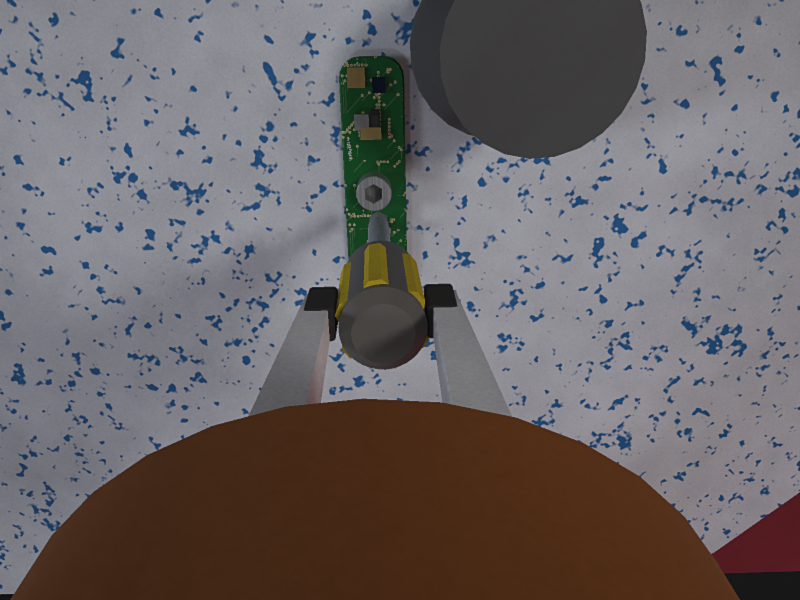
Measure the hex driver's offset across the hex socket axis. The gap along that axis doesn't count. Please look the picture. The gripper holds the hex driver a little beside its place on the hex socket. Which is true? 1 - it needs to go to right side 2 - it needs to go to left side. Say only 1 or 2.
2

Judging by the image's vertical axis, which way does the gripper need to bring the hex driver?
Up

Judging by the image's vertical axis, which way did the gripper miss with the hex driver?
Down

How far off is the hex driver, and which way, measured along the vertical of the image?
2.1 mm toward the bottom

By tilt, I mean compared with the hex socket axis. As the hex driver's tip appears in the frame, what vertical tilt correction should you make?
Tip tilted up
